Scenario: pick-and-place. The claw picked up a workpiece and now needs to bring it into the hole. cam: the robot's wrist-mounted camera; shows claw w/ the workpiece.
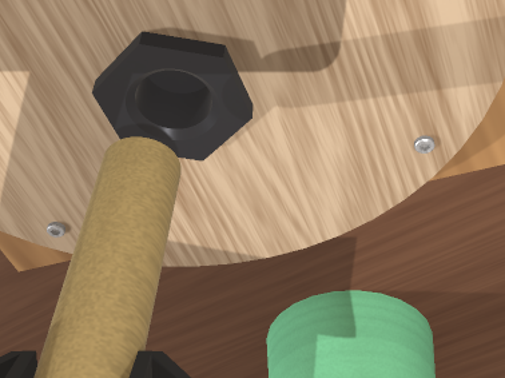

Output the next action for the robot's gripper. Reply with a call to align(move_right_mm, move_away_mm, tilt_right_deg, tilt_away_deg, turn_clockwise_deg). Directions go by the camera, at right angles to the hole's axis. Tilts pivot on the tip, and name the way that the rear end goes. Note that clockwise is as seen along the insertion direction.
align(3.7, -2.0, 2, 0, 0)
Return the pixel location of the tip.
(142, 166)
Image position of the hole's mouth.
(172, 105)
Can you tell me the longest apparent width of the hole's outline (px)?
78 px
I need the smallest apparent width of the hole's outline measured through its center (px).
58 px
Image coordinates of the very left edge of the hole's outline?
(134, 99)
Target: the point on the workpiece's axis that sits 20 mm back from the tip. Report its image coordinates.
(120, 250)
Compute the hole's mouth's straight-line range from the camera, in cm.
17.1 cm
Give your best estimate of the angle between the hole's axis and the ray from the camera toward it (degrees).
41°
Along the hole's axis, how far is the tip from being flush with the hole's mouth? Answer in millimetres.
15.9 mm
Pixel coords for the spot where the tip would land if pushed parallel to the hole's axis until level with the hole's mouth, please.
(153, 109)
